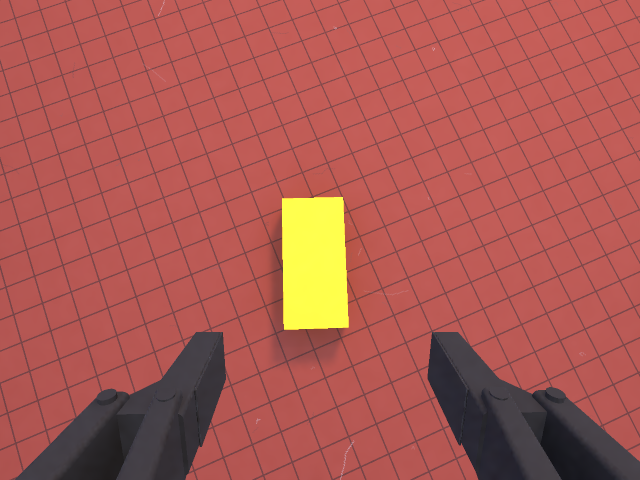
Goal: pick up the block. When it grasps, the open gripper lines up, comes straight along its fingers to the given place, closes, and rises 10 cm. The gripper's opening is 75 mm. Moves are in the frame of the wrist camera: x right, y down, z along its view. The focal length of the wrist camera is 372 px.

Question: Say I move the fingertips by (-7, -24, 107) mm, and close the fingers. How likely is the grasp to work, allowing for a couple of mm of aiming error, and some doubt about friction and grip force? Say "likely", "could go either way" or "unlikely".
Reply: likely

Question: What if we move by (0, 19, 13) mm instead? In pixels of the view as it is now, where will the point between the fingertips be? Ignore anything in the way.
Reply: (326, 393)

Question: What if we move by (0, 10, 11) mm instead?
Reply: (327, 372)

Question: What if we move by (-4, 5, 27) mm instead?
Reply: (318, 348)

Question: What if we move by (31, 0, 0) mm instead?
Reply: (411, 355)
